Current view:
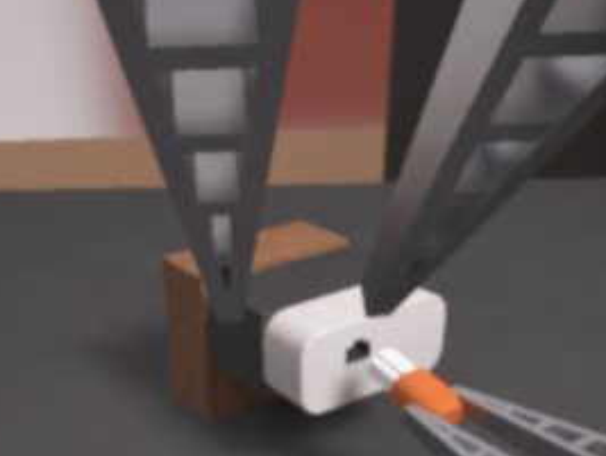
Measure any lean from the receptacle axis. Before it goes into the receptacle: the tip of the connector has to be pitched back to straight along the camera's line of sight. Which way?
Away from the lens

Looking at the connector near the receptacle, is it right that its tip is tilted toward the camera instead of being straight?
Yes

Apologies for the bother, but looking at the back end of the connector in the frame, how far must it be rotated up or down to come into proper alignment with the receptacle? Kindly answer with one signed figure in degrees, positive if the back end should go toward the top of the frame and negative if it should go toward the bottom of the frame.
+9°

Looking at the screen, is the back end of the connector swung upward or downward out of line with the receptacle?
downward

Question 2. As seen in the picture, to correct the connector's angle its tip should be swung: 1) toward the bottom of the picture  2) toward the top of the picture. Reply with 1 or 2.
1
